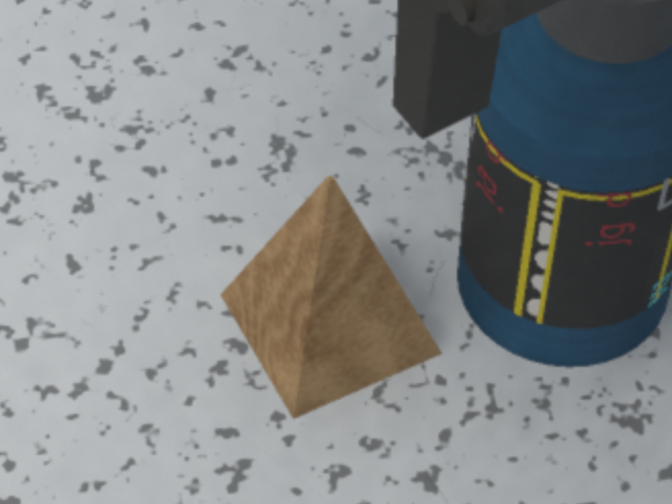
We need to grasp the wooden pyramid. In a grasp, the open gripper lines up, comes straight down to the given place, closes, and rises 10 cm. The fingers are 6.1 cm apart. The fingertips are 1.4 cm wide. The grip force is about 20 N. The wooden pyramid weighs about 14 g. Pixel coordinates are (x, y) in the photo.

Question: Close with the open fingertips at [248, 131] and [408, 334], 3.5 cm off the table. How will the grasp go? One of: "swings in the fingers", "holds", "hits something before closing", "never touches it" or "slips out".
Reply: holds
